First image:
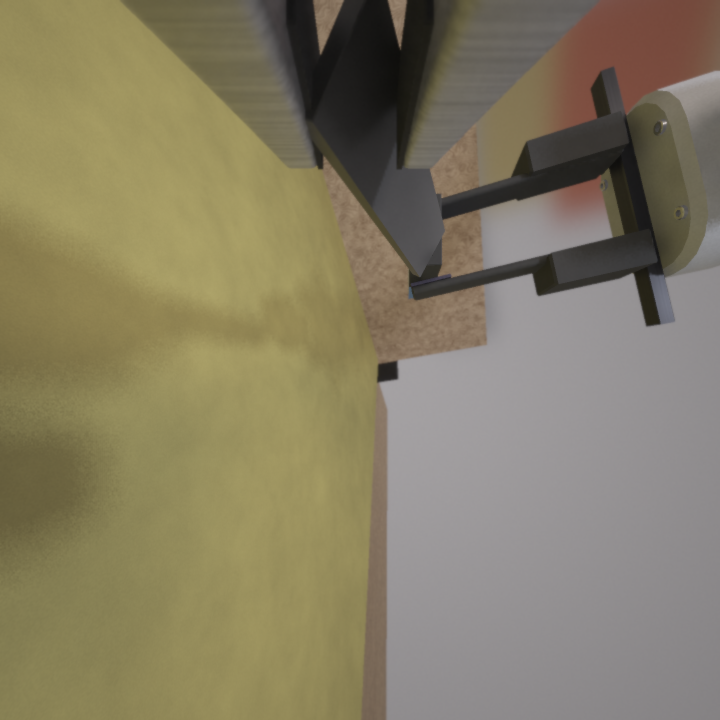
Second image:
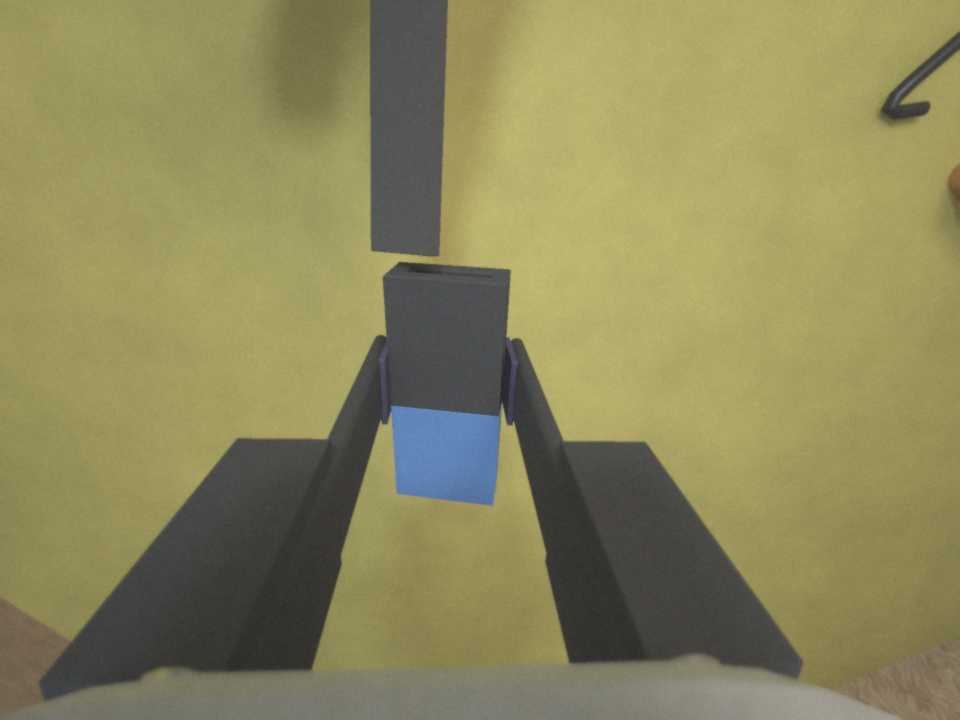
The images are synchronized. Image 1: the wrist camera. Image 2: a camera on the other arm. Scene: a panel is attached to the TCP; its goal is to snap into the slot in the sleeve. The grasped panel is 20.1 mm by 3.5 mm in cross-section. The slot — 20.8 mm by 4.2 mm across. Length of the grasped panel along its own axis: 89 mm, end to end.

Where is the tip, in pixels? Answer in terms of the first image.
[428, 252]
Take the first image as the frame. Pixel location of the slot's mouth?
[425, 229]
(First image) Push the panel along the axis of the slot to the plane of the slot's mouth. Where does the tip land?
[428, 256]
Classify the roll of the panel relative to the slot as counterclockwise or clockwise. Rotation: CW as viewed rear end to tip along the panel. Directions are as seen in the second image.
clockwise
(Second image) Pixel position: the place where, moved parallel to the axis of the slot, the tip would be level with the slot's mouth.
[404, 269]
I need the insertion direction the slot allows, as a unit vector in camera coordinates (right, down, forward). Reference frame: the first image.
[0.14, 0.01, 0.99]
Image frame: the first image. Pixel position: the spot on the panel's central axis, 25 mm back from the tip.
[417, 228]
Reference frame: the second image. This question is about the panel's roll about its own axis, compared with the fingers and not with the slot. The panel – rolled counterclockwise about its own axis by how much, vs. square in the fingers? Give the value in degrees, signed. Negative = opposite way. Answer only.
-29.5
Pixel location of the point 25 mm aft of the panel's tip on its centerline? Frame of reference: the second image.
[405, 142]
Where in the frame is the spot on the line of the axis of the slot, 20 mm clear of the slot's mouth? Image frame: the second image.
[449, 185]
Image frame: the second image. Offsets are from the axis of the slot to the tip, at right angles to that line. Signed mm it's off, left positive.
11.0 mm
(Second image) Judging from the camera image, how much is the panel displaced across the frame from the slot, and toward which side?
11.0 mm toward the left
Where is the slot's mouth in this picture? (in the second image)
[449, 271]
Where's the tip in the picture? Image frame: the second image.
[403, 253]
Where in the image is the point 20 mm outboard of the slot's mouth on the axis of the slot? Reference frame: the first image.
[429, 206]
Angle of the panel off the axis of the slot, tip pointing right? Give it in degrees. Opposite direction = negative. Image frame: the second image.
-2.7
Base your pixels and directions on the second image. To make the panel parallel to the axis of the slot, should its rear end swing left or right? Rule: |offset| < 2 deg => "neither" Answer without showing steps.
left
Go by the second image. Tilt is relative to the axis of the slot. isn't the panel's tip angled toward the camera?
yes
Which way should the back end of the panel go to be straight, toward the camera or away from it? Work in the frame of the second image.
Toward the camera, by 11.9°.
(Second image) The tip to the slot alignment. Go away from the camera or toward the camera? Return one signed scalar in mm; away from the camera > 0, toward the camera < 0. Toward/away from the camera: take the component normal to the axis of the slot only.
-1.8
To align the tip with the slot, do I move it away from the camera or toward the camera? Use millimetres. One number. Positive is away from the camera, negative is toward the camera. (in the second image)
-1.8
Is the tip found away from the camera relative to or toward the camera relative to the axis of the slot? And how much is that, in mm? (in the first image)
10.7 mm toward
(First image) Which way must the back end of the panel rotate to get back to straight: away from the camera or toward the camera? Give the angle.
Away from the camera, 2.5°
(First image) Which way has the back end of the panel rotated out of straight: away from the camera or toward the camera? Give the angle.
Toward the camera, 2.5°
